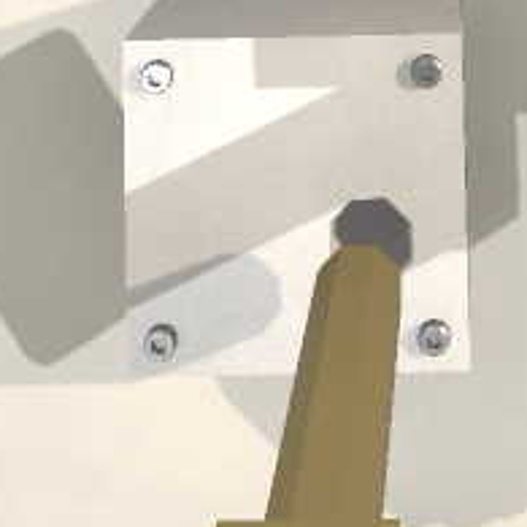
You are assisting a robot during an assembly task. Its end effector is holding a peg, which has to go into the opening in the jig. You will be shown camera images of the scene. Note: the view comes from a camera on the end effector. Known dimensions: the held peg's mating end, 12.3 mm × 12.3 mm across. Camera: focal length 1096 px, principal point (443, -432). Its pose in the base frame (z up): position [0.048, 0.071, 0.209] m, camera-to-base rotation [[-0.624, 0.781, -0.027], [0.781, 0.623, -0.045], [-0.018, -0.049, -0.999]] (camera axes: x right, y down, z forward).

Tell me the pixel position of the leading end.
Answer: (359, 287)

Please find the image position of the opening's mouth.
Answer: (369, 243)

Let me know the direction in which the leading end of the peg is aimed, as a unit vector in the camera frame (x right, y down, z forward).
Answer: [0.02, 0.00, 1.00]

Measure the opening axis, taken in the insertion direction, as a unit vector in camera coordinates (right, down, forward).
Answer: [0.02, 0.05, 1.00]

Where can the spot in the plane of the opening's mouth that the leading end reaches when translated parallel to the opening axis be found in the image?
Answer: (365, 248)

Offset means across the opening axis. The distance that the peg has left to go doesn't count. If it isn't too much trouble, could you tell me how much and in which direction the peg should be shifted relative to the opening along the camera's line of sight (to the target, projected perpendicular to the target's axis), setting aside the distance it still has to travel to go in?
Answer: 0.9 mm toward the camera

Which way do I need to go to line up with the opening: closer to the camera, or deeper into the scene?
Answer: Closer to the camera.

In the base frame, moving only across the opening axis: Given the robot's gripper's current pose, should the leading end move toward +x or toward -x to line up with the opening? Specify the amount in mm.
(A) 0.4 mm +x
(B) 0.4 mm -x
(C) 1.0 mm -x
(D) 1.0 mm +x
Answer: C

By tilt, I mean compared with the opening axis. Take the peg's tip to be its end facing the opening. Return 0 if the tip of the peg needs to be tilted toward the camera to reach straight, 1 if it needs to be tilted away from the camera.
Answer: 1

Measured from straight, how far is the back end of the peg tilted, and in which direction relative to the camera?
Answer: 3°, away from the camera

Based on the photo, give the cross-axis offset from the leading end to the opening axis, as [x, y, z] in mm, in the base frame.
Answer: [-1.0, -0.1, 0.0]

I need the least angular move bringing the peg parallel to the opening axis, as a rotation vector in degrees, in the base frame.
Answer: [2, -2, 0]
